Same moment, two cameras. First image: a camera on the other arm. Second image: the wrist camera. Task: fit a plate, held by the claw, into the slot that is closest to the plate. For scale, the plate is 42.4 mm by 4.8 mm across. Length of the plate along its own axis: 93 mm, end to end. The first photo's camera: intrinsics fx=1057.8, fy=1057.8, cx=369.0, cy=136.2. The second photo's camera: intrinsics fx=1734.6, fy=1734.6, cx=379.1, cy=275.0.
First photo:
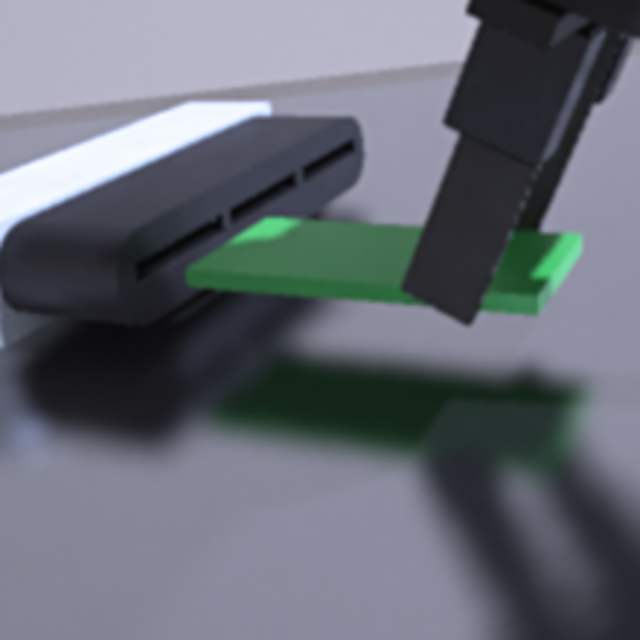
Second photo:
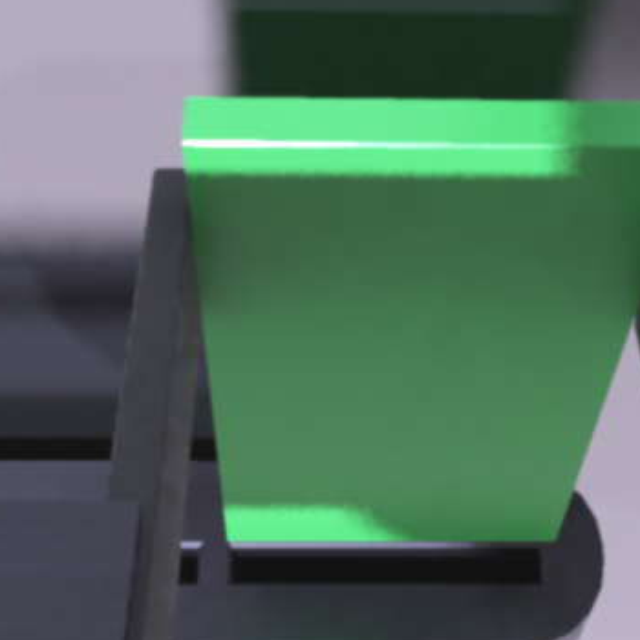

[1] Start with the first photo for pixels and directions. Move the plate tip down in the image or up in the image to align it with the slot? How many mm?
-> 0.0 mm
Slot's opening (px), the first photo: (183, 247)
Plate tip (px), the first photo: (229, 250)
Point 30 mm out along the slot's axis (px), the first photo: (276, 253)
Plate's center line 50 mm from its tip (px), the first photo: (396, 261)
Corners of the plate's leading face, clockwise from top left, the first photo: (184, 269), (266, 217), (267, 233), (187, 286)
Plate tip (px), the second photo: (391, 524)
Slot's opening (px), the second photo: (387, 563)
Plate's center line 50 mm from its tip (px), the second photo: (411, 352)
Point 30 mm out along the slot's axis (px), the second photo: (396, 480)
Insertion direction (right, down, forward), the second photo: [-0.04, 0.49, 0.87]
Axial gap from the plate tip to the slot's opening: 15.1 mm
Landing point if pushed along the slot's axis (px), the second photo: (387, 563)
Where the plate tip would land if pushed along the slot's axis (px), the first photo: (183, 247)
